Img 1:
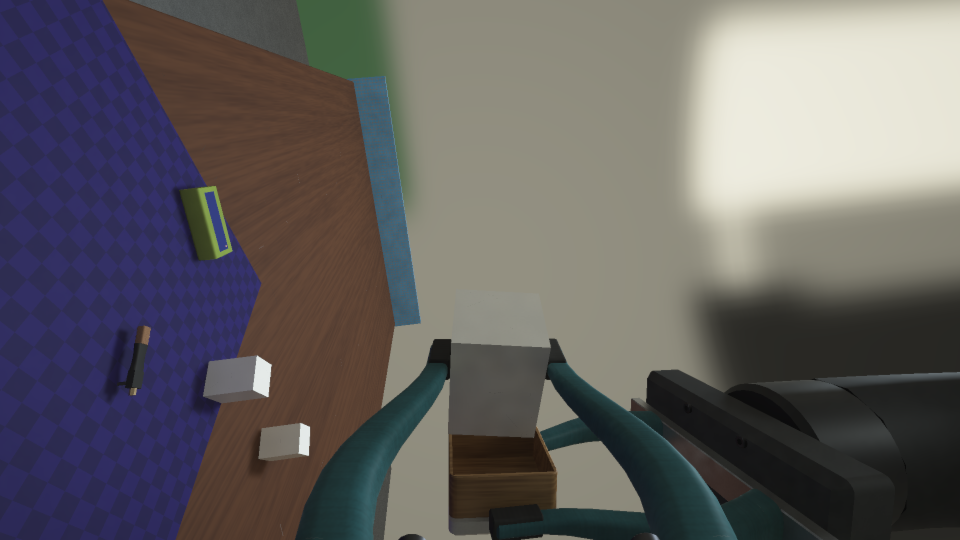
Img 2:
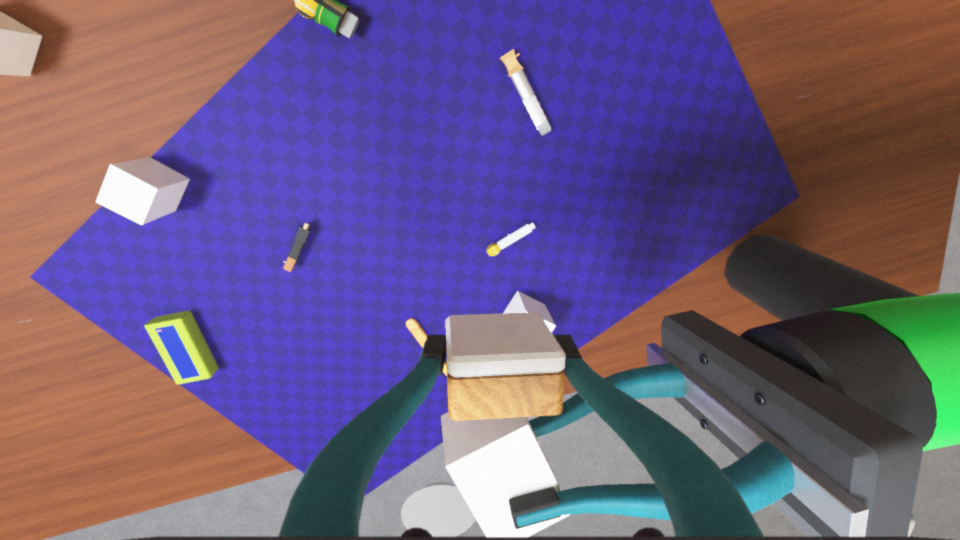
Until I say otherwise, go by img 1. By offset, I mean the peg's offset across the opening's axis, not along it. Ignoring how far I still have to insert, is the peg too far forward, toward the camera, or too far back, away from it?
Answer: It's too far back.
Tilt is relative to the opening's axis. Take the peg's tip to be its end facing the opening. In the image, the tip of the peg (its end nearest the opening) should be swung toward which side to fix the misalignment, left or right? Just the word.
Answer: right
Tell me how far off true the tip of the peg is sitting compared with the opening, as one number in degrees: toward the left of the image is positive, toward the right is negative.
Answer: 4°
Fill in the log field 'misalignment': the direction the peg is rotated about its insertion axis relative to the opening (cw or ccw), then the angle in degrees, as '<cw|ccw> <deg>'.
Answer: cw 4
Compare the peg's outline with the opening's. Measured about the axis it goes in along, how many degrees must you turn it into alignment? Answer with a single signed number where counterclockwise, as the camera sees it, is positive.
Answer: +4 degrees
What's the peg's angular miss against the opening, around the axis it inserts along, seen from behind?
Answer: 4 degrees clockwise
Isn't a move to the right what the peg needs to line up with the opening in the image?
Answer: Yes
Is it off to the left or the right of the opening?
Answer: left
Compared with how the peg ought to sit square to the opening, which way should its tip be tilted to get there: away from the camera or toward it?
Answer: Toward it
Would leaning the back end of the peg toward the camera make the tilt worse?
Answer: Yes
